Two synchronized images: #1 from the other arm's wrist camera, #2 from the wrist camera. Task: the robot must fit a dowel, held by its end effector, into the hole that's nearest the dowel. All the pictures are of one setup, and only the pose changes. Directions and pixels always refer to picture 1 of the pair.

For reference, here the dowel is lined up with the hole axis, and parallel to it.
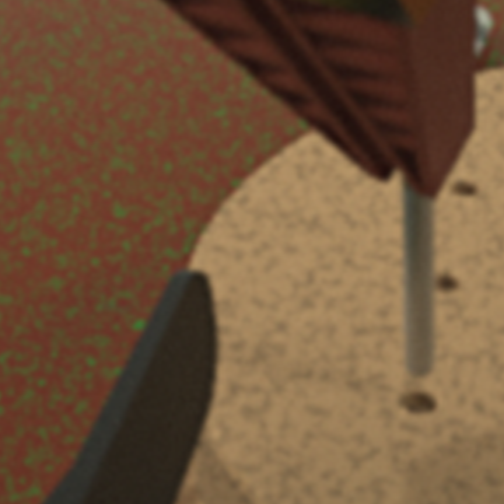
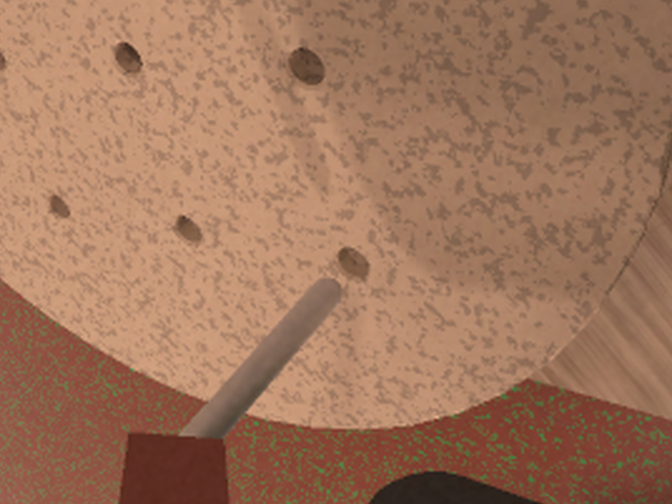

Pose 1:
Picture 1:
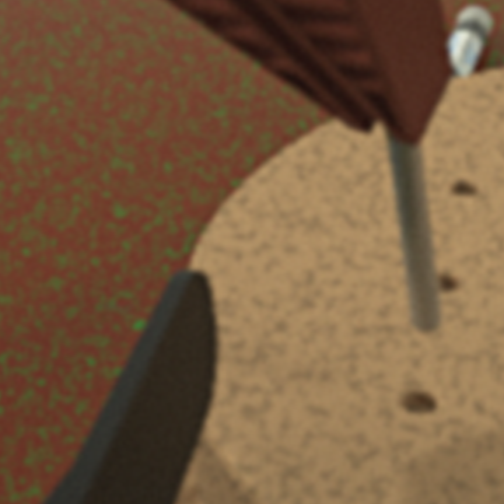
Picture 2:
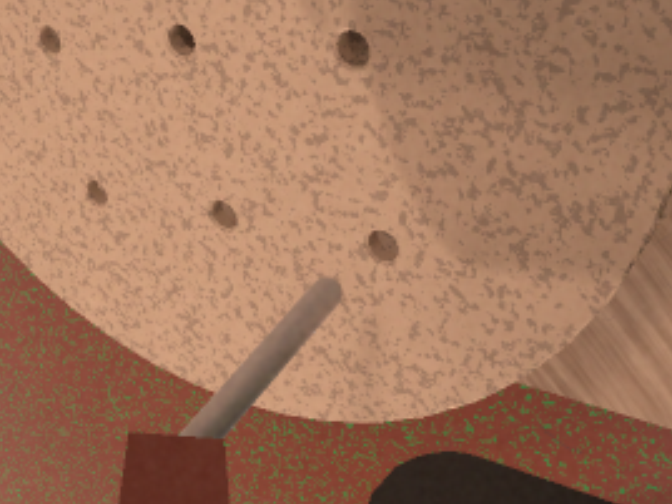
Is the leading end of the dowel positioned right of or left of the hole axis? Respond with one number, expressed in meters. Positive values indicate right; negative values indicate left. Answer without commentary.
0.0012
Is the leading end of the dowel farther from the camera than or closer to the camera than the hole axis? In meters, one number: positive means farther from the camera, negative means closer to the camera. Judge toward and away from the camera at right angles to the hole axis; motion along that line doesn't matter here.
-0.0005
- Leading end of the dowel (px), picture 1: [428, 330]
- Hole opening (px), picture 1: [419, 399]
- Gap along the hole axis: 0.0120 m
